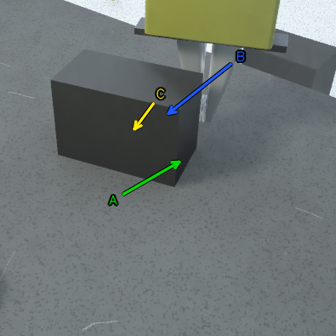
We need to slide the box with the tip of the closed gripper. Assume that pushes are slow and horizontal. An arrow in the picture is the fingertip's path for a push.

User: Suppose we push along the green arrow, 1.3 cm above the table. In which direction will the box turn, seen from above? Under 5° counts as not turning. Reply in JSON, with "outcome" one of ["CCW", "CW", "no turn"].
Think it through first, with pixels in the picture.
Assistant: The push goes from (123, 194) to (179, 161).
In the picture, it goes mostly right.
The center of mass is at (127, 115). Projected to the push's height, it's at (127, 138).
The push's line passes below the center of mass.
Pushing right, below the center of mass, turns it counterclockwise.
Answer: {"outcome": "CCW"}
